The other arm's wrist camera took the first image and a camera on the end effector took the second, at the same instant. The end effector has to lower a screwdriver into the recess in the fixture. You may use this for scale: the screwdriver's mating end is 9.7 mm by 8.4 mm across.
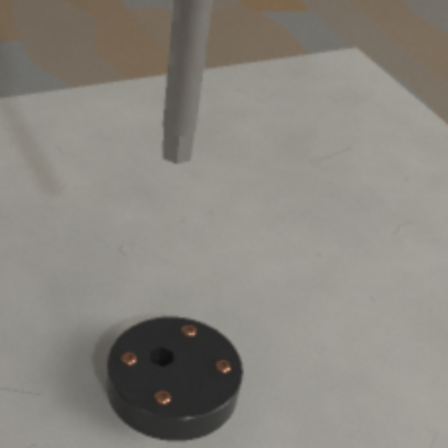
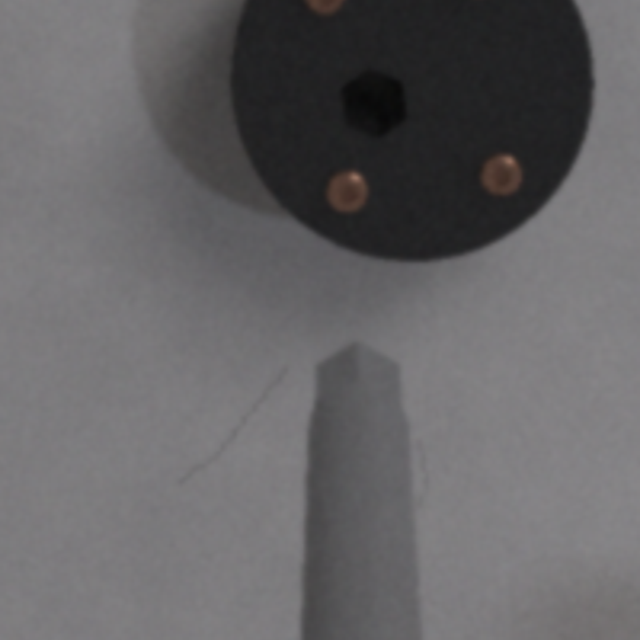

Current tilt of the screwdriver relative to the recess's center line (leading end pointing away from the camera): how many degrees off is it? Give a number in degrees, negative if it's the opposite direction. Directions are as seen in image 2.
0.0

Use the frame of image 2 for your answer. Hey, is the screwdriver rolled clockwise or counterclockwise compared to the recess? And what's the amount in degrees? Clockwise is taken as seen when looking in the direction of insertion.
Clockwise, 5.6°

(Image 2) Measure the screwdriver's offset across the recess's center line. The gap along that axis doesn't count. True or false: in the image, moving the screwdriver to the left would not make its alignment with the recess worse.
False

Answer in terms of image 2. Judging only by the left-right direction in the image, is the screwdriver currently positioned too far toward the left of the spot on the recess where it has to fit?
Yes
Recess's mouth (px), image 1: (162, 356)
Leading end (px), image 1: (176, 156)
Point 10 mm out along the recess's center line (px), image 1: (164, 338)
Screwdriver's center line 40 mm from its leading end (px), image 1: (190, 26)
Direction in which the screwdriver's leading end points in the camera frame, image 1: [-0.12, 0.70, 0.71]
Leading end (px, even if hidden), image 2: (357, 386)
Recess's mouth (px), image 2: (373, 103)
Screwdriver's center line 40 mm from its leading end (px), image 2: (360, 596)
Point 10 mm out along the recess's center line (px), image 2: (374, 126)
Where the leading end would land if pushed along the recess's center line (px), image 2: (354, 113)
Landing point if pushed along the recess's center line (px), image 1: (155, 353)

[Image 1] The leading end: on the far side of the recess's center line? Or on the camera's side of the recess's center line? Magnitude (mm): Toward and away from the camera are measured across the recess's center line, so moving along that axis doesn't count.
Far side, 1.5 mm
